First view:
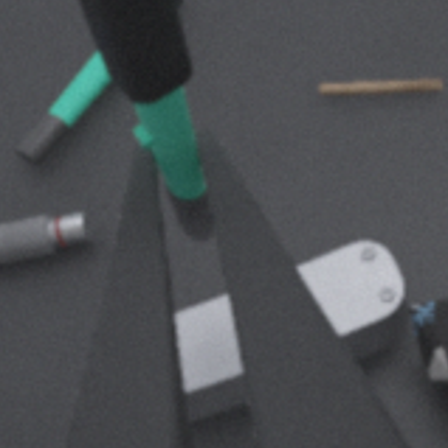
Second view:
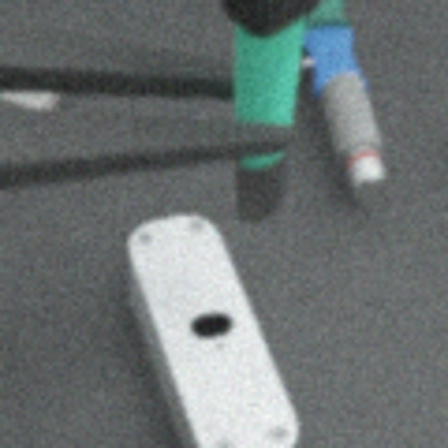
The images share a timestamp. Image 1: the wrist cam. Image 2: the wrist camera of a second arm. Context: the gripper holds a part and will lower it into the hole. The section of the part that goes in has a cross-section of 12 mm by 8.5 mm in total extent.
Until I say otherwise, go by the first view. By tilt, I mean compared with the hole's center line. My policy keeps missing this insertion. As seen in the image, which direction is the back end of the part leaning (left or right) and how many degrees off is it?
Right, 6 degrees
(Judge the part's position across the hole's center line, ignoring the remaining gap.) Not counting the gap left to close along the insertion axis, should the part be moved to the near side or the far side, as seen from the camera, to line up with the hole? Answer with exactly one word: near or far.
near
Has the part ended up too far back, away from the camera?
Yes
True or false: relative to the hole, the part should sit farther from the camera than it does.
False
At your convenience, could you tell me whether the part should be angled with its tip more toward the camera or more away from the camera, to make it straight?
Toward
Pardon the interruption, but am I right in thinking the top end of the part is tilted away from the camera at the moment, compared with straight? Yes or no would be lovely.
No
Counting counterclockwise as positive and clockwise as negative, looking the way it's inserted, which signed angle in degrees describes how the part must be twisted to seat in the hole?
-19°
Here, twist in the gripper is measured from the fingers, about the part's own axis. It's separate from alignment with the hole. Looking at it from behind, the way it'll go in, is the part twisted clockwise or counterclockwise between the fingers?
counterclockwise
